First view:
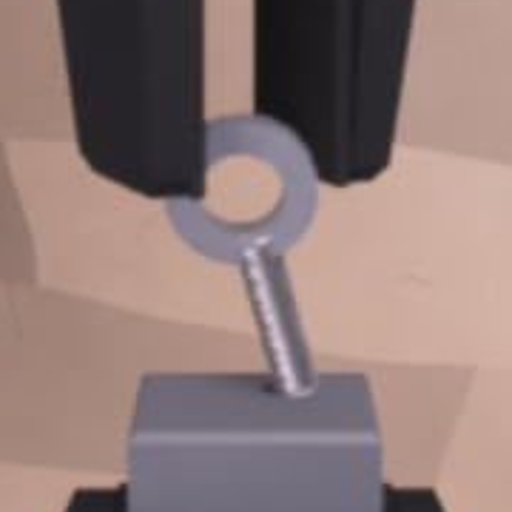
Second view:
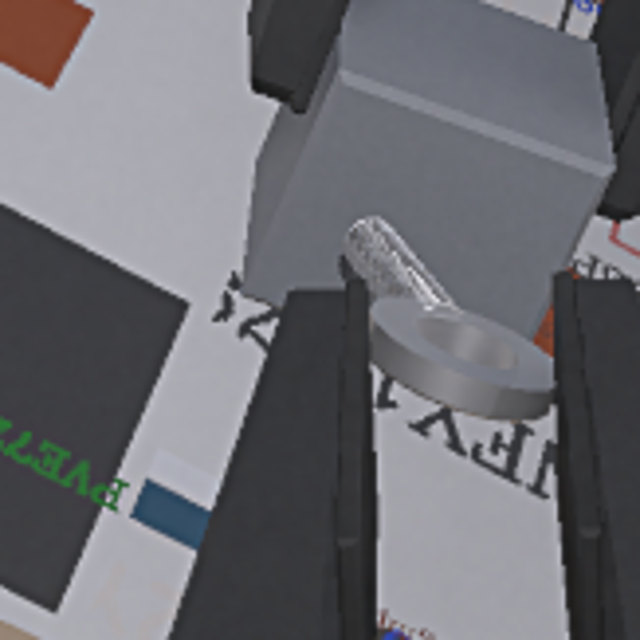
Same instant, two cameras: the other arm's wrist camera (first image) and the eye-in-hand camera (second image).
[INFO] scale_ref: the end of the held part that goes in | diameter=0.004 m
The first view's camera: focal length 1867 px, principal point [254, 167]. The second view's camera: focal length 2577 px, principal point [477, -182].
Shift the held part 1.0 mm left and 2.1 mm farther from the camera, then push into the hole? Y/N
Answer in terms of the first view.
No. Swing the held part's tail end 14.4° right and 12.8° farther from the camera, pivoting on its tip. Then make that move, and slide it straight in.
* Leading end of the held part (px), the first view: [297, 387]
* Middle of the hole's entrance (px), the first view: [286, 388]
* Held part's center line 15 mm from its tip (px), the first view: [254, 236]
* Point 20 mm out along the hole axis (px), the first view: [287, 167]
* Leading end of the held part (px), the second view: [368, 242]
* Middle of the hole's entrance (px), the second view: [370, 265]
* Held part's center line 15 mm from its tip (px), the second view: [437, 330]
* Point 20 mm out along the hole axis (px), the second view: [365, 424]
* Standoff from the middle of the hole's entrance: 0.7 mm
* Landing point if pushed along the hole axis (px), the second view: [369, 237]
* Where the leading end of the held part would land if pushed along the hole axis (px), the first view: [297, 395]
